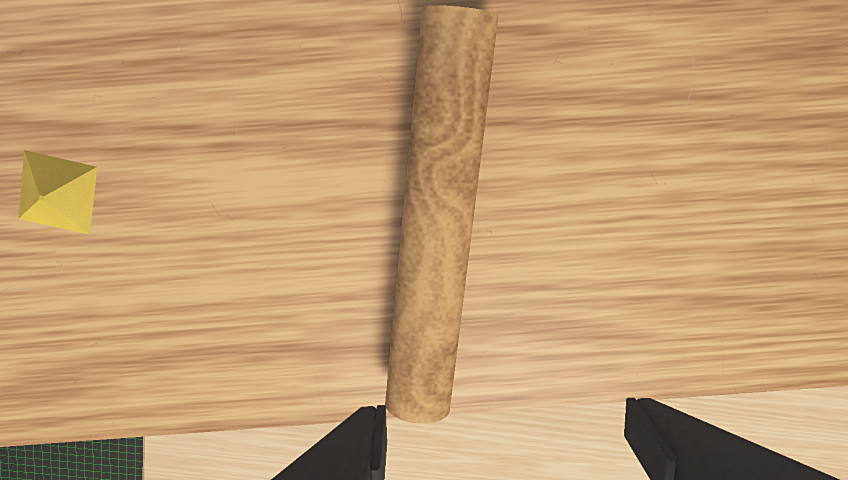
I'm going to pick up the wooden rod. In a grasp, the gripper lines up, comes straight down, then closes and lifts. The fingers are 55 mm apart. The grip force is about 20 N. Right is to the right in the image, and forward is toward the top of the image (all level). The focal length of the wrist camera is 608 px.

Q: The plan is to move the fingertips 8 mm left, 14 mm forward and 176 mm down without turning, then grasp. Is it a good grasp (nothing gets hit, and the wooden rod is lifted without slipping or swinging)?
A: Yes.

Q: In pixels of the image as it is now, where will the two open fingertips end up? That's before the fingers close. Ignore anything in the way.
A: [386, 211] and [494, 208]
